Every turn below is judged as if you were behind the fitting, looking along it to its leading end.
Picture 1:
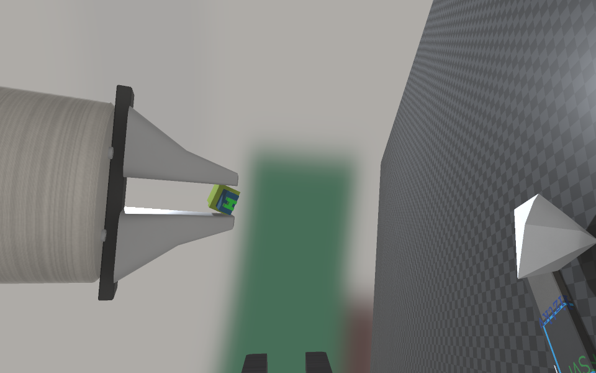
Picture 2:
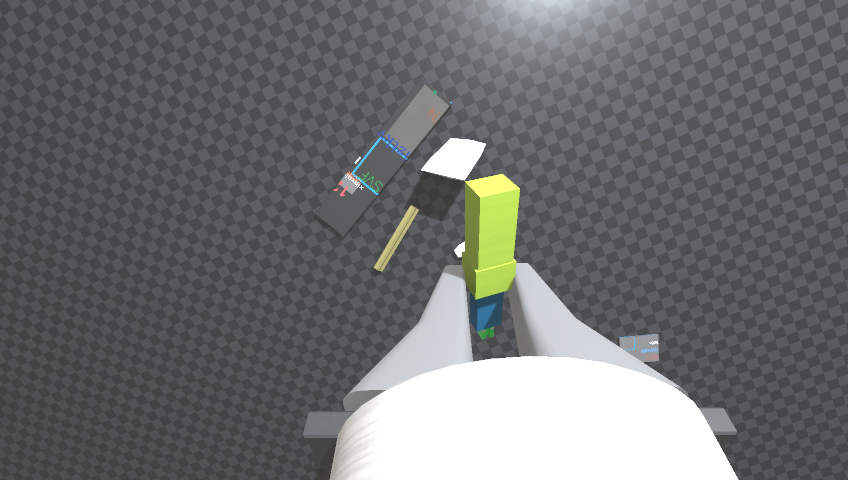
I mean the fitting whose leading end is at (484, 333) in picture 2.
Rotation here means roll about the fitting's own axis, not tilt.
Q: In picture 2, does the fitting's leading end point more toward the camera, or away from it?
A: away
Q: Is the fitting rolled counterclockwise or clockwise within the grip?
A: counterclockwise
